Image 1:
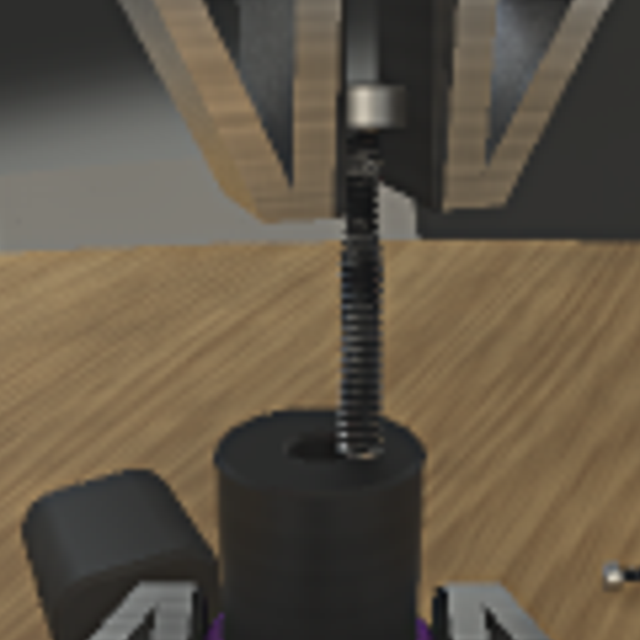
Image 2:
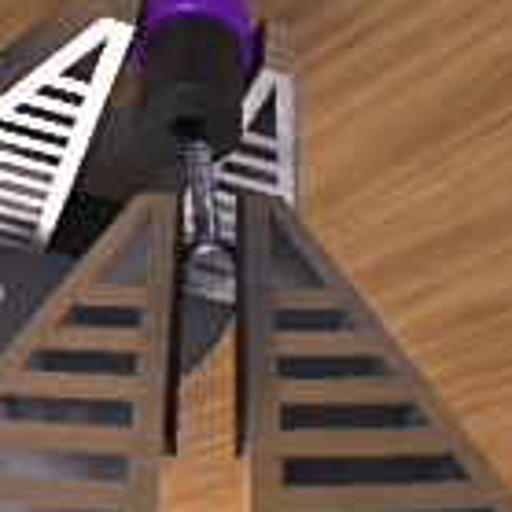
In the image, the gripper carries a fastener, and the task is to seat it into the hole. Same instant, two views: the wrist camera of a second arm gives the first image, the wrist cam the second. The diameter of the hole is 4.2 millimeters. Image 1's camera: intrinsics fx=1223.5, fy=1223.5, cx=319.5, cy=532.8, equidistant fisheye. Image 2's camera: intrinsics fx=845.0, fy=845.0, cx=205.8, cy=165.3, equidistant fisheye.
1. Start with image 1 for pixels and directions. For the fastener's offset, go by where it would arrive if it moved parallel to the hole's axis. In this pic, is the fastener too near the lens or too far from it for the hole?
Too near
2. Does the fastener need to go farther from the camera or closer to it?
Farther from the camera, by 2.5 mm.
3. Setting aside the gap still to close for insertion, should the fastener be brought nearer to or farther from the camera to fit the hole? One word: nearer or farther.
farther
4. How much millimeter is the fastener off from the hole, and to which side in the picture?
2.7 mm to the right
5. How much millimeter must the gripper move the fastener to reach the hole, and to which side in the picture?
2.7 mm to the left
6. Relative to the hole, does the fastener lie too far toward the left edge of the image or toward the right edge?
It lies too far toward the right edge.
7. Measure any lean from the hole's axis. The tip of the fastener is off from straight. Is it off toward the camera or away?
toward
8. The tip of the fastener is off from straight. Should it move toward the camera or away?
away
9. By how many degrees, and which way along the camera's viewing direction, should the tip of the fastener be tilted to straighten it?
12° away from the camera
